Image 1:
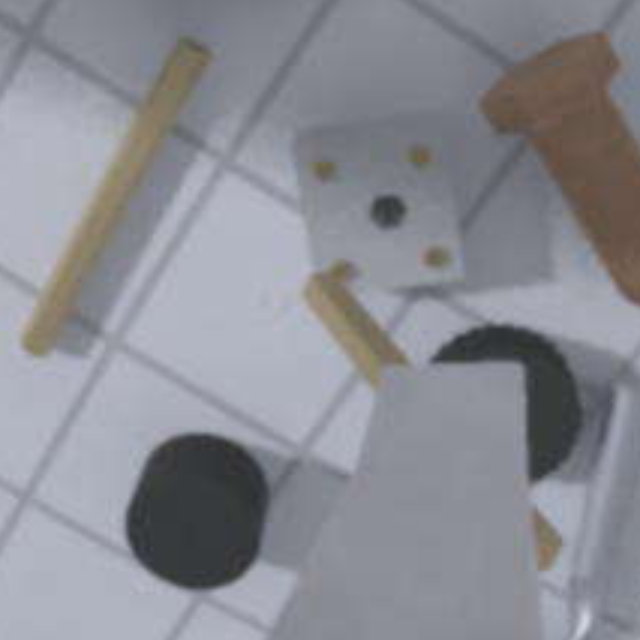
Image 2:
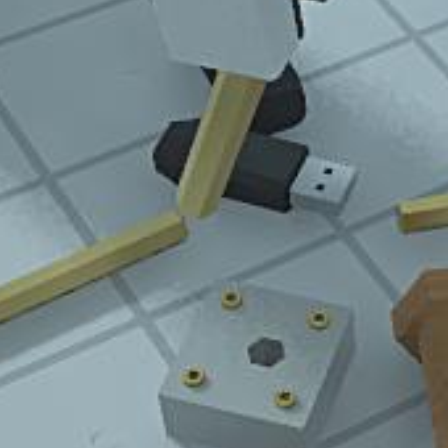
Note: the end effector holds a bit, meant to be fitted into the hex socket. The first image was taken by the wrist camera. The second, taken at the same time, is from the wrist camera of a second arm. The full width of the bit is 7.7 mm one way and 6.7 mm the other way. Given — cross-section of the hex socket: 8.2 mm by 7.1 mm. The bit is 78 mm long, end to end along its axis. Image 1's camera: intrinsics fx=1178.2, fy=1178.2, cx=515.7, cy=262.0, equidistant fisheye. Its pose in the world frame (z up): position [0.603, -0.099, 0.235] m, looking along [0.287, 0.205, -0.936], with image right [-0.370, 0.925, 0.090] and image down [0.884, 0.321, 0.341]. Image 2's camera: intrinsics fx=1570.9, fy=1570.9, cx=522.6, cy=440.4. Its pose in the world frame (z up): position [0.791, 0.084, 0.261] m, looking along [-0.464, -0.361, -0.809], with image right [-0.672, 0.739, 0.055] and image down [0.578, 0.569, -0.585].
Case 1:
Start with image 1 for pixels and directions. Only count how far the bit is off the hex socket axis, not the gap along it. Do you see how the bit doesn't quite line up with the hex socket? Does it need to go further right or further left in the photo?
It needs to go further right.

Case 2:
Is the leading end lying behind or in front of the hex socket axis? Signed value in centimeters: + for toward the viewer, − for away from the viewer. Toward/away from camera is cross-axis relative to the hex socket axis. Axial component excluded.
-0.25

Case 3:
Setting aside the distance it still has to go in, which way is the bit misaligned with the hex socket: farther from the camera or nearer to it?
Farther

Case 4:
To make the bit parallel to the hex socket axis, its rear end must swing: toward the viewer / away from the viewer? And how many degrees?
0 degrees
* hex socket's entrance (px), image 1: [388, 212]
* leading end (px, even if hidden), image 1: [322, 289]
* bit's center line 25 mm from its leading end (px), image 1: [373, 354]
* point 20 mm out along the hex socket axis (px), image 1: [387, 245]
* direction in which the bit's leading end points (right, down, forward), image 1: [-0.44, -0.36, 0.82]
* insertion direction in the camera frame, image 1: [-0.09, -0.34, 0.94]
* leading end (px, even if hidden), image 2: [195, 203]
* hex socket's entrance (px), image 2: [266, 352]
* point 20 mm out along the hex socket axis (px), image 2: [258, 285]
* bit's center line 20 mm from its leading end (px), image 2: [217, 143]
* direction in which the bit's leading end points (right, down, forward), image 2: [-0.37, 0.39, 0.85]
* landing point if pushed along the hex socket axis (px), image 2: [216, 339]
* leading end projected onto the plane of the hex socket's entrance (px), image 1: [335, 218]

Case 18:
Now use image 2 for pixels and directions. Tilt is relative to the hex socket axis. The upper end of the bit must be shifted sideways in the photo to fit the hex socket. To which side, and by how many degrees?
Left, 16°

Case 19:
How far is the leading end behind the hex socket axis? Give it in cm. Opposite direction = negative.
+0.49
